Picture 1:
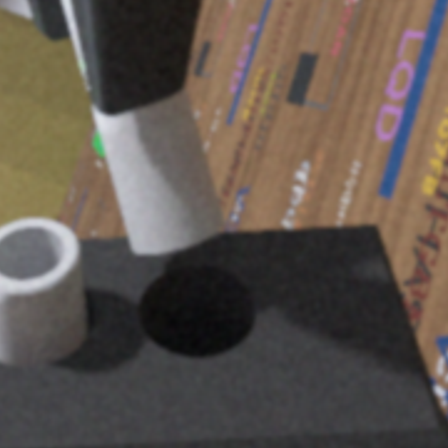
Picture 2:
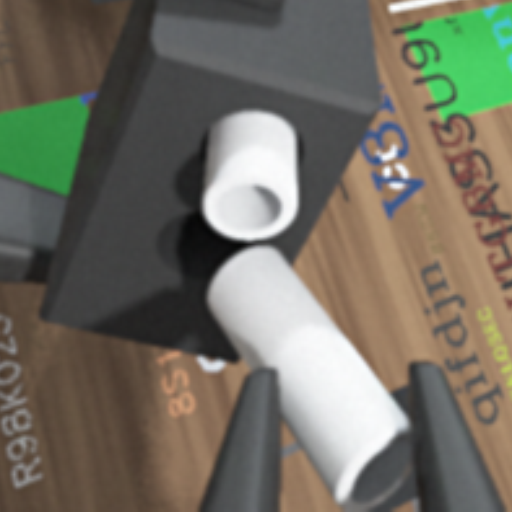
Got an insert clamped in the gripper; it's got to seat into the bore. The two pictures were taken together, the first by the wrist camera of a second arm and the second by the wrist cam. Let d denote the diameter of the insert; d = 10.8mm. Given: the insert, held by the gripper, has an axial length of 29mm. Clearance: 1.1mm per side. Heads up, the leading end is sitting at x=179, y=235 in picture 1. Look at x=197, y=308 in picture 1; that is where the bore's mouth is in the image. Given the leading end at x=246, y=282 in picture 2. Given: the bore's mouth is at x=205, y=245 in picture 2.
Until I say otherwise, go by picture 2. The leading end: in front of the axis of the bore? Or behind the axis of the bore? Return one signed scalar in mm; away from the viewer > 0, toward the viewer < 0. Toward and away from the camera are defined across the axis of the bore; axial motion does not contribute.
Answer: 0
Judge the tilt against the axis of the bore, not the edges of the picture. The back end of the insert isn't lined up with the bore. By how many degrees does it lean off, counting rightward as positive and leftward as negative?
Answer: +30°
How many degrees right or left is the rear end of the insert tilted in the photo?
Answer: 30° right.
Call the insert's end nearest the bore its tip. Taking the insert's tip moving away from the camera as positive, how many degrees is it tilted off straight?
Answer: 6°
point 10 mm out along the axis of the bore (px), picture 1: x=194, y=236
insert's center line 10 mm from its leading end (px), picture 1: x=154, y=147
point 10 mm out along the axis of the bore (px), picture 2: x=200, y=311
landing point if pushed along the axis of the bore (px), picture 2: x=247, y=247
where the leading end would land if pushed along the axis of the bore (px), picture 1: x=180, y=273
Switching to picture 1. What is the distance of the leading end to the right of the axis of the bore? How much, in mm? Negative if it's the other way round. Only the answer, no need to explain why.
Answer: -2
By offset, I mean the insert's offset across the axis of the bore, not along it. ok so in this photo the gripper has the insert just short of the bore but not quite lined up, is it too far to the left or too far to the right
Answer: too far to the left
